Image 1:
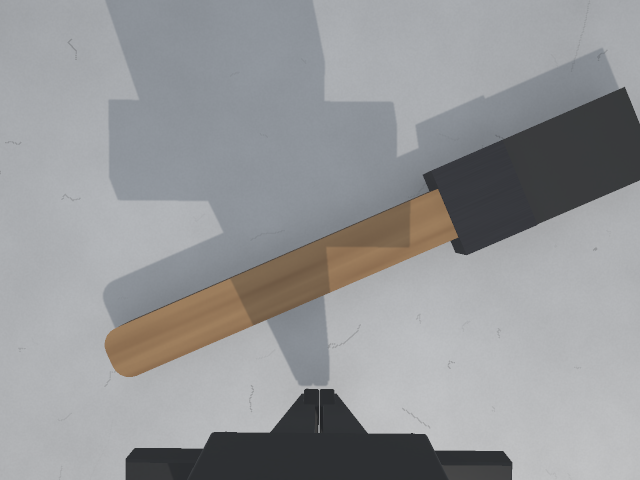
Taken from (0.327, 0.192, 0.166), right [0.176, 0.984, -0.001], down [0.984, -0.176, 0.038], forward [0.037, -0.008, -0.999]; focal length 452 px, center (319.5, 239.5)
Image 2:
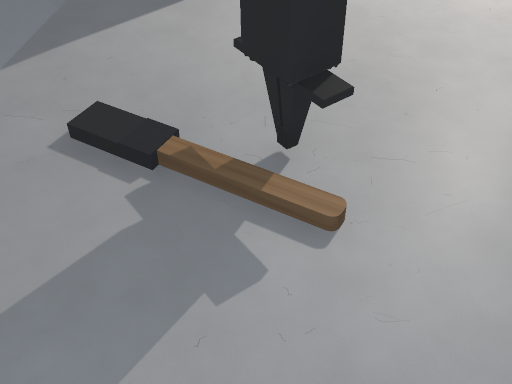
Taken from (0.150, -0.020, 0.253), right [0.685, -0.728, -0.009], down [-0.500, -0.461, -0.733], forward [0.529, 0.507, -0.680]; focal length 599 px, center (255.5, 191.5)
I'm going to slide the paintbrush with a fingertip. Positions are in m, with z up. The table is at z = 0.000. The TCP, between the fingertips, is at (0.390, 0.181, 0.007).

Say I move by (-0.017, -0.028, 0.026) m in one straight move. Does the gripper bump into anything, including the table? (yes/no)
no

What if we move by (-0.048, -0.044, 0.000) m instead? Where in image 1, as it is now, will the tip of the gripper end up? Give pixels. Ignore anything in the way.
(173, 291)
